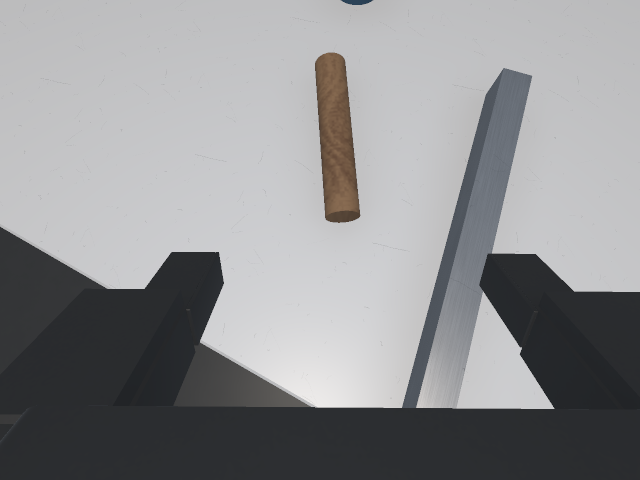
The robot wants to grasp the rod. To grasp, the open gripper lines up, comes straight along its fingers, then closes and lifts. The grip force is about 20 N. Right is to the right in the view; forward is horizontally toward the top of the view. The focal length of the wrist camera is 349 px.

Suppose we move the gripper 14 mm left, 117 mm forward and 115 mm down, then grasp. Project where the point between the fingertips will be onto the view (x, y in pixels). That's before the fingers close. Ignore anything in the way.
(315, 142)

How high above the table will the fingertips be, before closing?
15 mm

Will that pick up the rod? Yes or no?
Yes
